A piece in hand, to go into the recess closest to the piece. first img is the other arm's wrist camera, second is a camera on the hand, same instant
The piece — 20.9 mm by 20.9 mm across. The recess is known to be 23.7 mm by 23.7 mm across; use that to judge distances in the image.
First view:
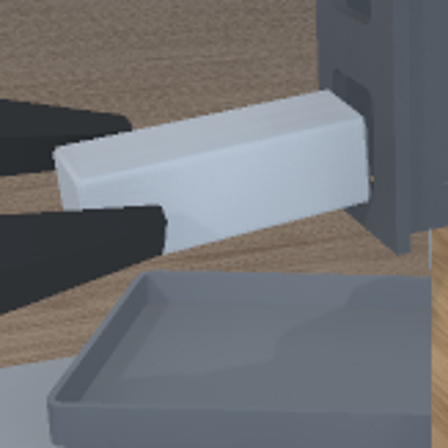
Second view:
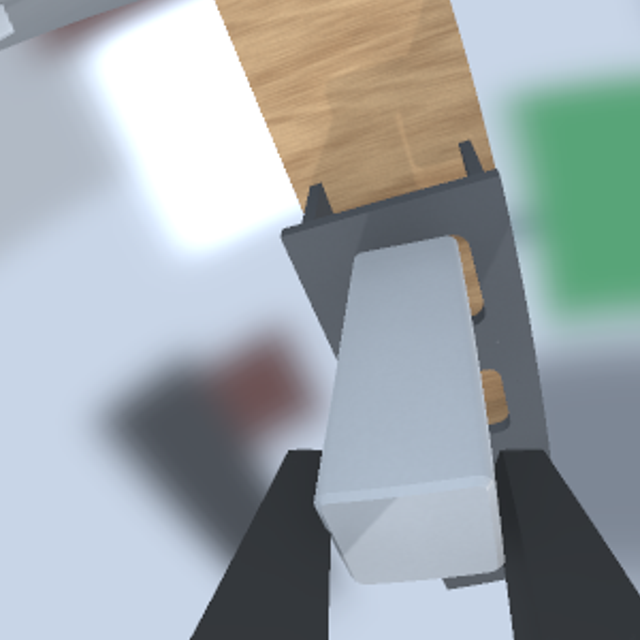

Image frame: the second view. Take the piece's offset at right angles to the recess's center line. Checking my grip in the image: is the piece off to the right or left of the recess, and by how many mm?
Left, 1.7 mm

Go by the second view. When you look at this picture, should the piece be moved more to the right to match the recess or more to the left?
right

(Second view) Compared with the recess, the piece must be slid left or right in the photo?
Right

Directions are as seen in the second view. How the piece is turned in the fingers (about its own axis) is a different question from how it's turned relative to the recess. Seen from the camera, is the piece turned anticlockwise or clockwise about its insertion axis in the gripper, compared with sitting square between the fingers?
Anticlockwise

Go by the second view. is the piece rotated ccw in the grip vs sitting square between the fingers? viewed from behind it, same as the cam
yes

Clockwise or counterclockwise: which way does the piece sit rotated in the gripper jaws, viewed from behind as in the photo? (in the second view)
Counterclockwise

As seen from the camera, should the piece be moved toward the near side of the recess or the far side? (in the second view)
far

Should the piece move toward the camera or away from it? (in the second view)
away

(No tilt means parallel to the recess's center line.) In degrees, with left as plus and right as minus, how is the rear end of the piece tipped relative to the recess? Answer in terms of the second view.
+2°

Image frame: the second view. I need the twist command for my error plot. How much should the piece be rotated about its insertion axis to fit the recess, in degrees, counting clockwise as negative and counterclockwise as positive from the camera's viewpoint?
4°

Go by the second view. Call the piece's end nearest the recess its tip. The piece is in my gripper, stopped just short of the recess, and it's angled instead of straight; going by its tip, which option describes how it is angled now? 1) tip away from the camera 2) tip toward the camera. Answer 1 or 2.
1

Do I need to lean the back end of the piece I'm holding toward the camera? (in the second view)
No.
